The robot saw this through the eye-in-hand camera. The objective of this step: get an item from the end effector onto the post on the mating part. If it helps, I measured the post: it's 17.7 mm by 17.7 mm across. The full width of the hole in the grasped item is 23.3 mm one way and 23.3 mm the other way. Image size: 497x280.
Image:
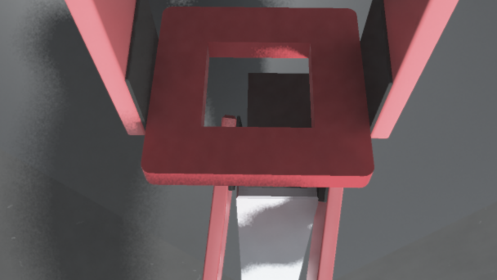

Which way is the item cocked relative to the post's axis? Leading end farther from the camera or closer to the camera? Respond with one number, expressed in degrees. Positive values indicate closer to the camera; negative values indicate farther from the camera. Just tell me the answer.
0
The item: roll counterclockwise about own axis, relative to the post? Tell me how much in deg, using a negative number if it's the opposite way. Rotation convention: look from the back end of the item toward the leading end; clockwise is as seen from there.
0
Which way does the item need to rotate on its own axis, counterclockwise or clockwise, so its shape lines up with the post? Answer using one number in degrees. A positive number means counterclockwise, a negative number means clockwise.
0
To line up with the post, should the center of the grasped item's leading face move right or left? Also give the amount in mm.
right, 5.8 mm
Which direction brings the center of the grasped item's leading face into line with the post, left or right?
right
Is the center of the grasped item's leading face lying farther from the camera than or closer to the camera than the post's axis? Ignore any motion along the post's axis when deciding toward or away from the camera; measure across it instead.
closer
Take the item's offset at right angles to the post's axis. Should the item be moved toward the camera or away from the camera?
away from the camera
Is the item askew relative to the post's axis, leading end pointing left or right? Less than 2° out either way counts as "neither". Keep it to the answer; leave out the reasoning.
neither
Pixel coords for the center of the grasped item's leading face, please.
(258, 97)
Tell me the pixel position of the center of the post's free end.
(282, 100)
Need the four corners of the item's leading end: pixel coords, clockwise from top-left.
(166, 22), (352, 24), (370, 188), (144, 185)
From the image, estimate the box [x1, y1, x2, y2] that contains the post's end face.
[247, 72, 319, 129]
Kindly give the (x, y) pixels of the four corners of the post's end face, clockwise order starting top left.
(248, 72), (315, 73), (319, 129), (247, 128)
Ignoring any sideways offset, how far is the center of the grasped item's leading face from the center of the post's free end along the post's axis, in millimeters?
11.7 mm
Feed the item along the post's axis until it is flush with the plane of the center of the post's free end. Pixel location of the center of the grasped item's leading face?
(257, 127)
